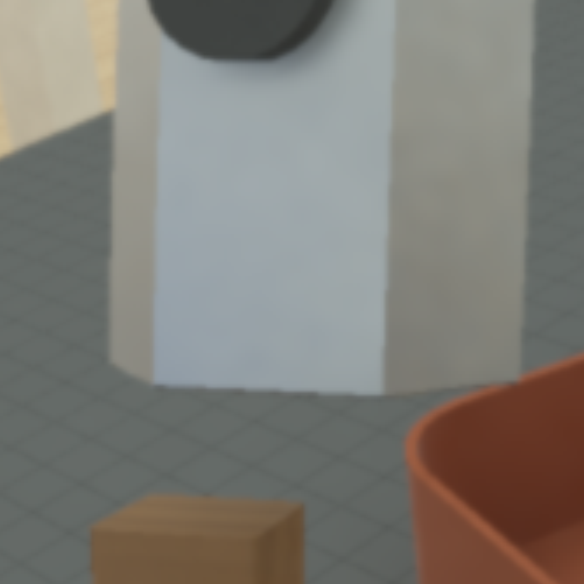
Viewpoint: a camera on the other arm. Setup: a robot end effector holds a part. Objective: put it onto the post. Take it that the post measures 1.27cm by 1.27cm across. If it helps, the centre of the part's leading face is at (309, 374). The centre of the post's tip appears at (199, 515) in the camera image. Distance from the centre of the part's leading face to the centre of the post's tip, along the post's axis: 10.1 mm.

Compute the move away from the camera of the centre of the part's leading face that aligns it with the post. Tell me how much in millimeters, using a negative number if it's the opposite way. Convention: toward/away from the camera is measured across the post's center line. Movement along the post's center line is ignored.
-1.3

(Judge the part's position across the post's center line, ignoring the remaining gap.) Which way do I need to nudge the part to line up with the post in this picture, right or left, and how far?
Left, 8.2 mm

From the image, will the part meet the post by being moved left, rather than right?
Yes

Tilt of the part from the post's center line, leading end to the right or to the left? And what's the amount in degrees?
Left, 2 degrees

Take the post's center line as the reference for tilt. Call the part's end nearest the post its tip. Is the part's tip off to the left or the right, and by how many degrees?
The left, 2°

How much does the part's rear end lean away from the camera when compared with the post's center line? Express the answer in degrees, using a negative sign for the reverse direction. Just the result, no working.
1

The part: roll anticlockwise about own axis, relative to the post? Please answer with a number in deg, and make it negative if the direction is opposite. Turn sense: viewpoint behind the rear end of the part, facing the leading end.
4

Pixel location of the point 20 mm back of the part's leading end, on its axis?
(317, 100)

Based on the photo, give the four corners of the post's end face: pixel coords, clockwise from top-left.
(85, 529), (151, 493), (306, 501), (254, 538)

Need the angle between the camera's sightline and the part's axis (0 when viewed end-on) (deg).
84 degrees

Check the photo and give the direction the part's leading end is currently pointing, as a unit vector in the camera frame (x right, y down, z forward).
[-0.03, 0.98, 0.19]

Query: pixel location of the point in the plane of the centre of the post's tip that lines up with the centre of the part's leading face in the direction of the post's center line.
(310, 509)

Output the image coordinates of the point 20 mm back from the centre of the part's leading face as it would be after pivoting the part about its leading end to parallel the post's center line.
(308, 99)
